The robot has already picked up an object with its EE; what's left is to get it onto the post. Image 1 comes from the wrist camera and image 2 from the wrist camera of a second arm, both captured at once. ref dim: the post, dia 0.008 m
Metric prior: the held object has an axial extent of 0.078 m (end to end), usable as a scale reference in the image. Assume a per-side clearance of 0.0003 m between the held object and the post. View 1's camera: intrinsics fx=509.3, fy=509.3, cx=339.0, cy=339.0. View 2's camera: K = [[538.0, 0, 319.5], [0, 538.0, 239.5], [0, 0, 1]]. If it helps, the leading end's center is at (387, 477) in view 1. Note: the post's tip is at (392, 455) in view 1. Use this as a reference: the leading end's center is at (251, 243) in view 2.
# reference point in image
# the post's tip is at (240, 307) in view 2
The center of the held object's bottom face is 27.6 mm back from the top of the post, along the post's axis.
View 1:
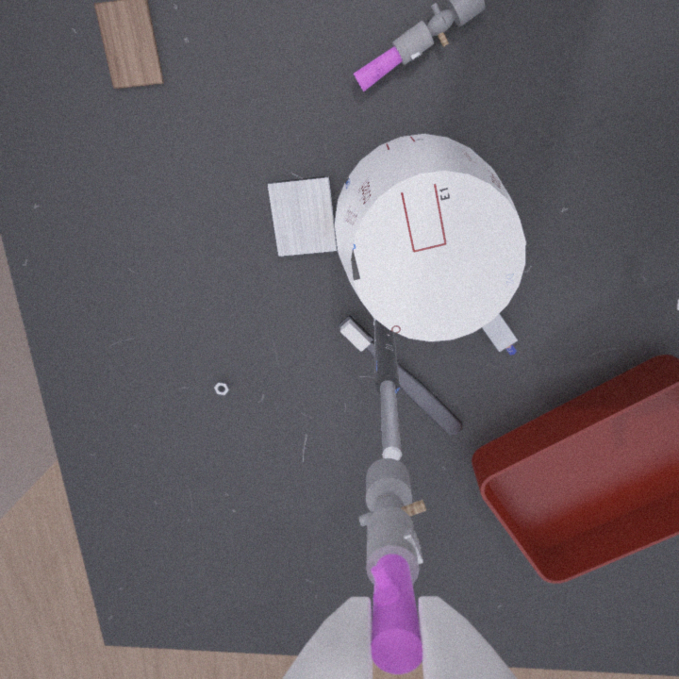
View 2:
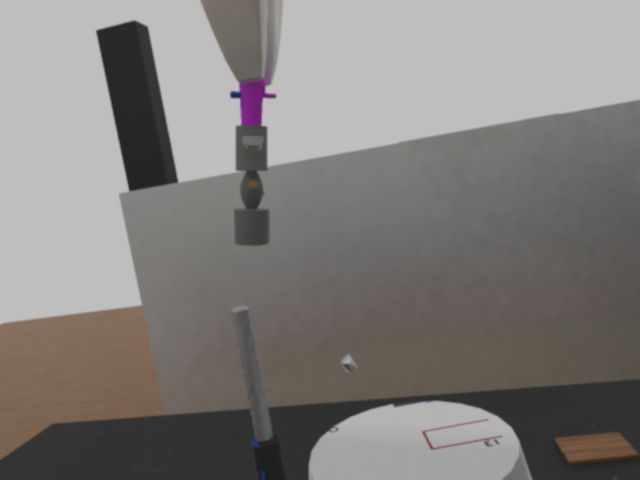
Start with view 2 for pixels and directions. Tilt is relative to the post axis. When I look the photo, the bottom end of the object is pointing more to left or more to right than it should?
left
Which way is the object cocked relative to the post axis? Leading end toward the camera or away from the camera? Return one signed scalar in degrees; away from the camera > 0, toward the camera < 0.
3.2
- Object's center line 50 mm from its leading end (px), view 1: (392, 565)
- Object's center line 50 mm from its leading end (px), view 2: (251, 129)
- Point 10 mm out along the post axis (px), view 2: (235, 285)
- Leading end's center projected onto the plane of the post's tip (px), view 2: (262, 303)
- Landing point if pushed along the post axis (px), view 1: (385, 435)
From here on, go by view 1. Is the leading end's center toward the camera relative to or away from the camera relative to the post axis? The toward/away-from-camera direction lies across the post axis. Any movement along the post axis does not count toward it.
Toward
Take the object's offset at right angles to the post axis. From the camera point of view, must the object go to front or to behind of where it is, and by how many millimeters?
To behind, 10 mm
